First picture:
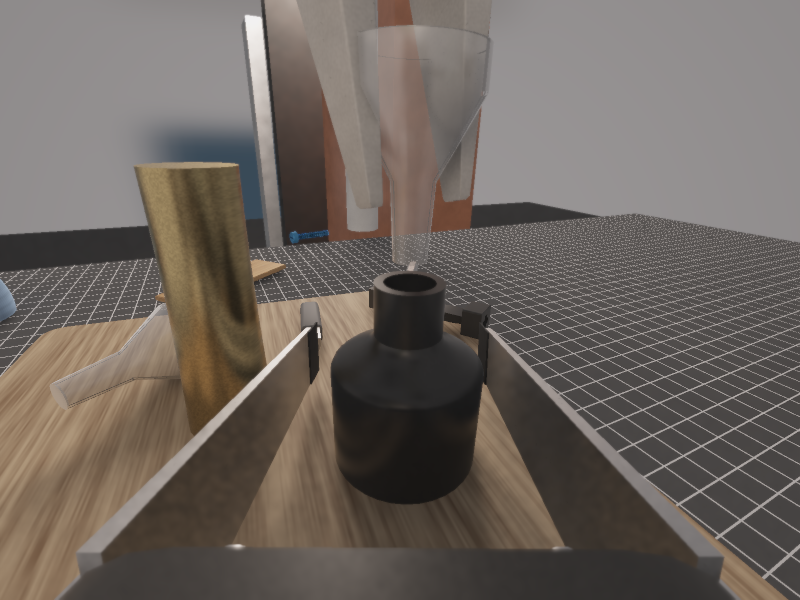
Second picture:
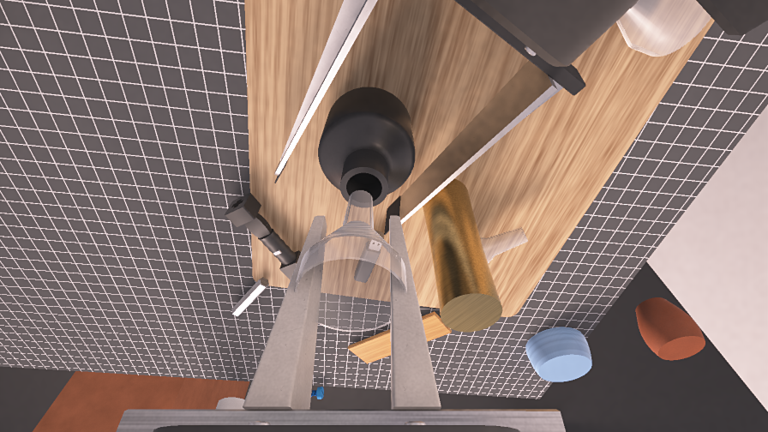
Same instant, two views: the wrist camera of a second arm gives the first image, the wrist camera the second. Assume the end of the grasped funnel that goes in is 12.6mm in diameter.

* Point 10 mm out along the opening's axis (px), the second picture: [363, 201]
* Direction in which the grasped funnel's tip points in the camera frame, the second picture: [0.01, -0.61, 0.80]
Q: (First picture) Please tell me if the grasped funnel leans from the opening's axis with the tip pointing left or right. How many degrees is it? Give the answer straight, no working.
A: Left, 0.3°
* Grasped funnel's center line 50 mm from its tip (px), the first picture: [418, 62]
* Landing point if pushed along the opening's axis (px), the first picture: [409, 279]
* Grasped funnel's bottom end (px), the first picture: [409, 260]
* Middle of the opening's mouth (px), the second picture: [364, 188]
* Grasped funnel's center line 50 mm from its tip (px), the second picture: [351, 289]
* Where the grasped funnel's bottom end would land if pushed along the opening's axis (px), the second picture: [361, 192]
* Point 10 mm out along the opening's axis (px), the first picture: [411, 249]
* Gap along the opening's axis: 5.8 mm
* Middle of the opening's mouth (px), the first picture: [409, 282]
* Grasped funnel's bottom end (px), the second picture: [360, 200]
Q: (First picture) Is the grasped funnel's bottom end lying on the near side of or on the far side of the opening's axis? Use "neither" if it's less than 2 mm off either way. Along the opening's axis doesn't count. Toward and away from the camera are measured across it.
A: Far side
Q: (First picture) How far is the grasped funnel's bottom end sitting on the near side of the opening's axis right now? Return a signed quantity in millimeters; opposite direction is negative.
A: -2.6
